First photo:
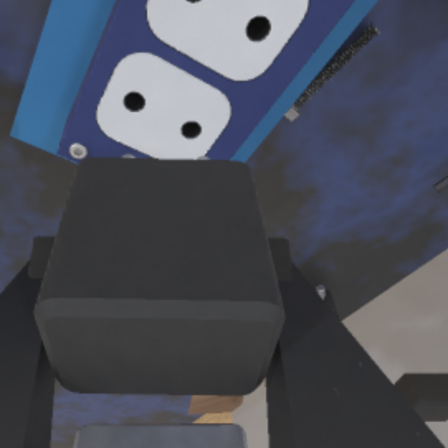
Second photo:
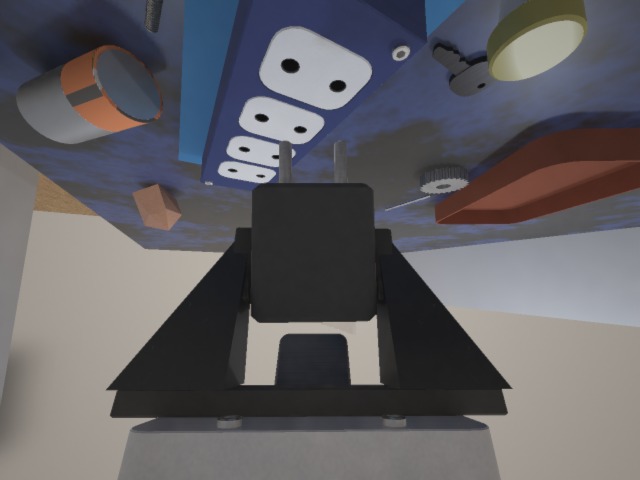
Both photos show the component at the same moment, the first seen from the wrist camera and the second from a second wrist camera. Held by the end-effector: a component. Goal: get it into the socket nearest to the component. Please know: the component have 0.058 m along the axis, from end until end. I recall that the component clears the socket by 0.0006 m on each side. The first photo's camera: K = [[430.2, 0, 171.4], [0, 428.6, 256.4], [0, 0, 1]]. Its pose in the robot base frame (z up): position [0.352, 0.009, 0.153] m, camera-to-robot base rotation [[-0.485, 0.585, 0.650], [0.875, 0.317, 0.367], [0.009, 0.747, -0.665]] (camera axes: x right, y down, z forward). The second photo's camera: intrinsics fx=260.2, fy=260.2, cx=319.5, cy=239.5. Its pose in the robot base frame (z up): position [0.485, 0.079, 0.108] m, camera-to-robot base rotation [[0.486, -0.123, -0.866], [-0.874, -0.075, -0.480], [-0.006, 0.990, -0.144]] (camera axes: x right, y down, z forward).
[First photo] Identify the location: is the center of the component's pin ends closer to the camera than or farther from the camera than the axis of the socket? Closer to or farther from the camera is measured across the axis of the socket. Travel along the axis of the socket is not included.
Closer
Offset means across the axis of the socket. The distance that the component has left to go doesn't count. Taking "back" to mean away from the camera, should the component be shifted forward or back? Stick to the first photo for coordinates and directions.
back
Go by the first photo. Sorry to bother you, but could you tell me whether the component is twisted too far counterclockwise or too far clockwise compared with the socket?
Counterclockwise
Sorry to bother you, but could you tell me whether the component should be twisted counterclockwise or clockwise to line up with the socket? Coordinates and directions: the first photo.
Clockwise
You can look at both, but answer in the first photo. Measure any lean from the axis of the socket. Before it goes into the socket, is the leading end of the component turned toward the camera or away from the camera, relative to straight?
away
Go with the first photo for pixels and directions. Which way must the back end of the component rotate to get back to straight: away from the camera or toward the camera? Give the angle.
Away from the camera, 3°
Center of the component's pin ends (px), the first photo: (165, 161)
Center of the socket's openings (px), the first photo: (163, 116)
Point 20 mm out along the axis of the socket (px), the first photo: (163, 156)
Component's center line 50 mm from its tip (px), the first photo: (160, 319)
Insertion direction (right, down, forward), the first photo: [-0.01, -0.75, 0.67]
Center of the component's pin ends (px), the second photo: (312, 142)
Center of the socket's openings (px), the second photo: (315, 76)
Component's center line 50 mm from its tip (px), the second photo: (313, 288)
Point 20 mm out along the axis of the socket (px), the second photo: (314, 129)
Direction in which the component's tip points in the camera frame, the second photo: [-0.01, -1.00, 0.08]
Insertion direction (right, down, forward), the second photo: [0.01, -0.99, 0.14]
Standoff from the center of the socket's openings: 24 mm
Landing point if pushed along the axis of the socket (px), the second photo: (313, 79)
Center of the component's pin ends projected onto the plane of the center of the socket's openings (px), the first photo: (165, 112)
